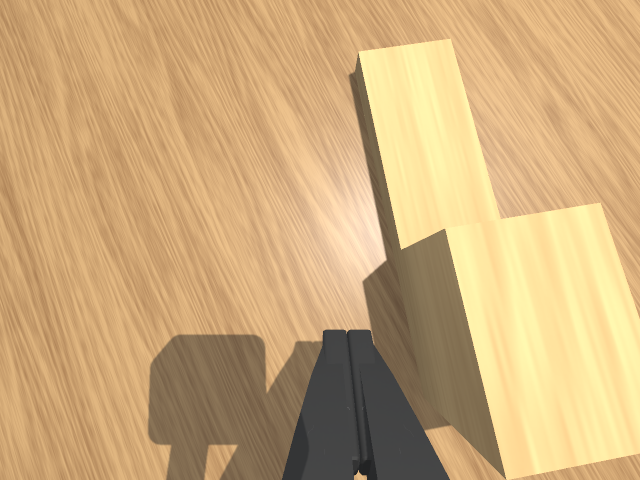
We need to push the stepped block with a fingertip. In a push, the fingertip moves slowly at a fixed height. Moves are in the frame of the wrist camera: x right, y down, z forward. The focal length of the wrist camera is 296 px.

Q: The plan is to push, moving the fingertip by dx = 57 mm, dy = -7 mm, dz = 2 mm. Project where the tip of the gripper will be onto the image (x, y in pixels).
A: [509, 317]

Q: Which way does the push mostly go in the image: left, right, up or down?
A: right

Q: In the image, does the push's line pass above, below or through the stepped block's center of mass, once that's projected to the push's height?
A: Below it

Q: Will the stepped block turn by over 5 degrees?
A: Yes.

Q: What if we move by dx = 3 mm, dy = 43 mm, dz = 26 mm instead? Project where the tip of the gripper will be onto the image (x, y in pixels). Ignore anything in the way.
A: [347, 417]

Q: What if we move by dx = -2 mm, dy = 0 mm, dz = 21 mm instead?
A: [336, 320]

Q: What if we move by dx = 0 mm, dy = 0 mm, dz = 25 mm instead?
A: [341, 318]

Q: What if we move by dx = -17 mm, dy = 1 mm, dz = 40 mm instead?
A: [302, 312]

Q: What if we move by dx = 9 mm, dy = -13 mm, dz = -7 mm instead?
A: [375, 303]

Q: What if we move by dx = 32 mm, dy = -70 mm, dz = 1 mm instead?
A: [438, 132]

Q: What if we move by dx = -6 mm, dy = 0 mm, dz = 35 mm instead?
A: [326, 312]

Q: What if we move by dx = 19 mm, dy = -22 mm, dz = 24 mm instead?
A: [387, 267]
